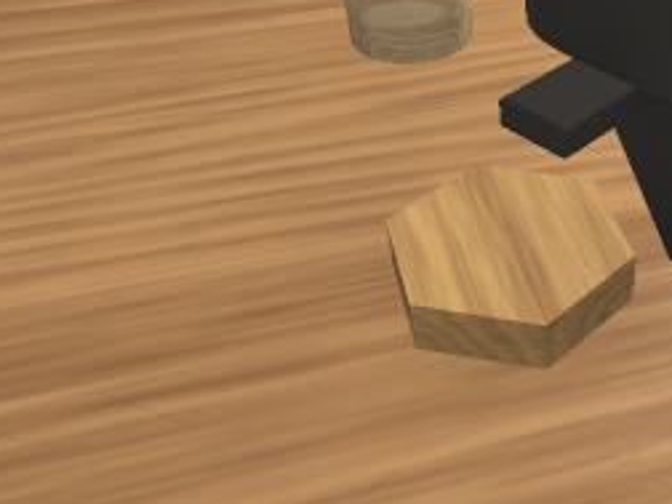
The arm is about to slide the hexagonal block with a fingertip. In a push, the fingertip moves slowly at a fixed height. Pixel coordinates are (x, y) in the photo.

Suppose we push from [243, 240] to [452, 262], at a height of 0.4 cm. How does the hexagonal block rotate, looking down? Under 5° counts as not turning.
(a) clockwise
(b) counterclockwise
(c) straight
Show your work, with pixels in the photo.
In the photo, it goes mostly right.
The center of mass is at [509, 259]. Projected to the push's height, it's at [509, 267].
The push's line passes through the center of mass.
Pushing right, through the center of mass, slides it with almost no turn.
Answer: c
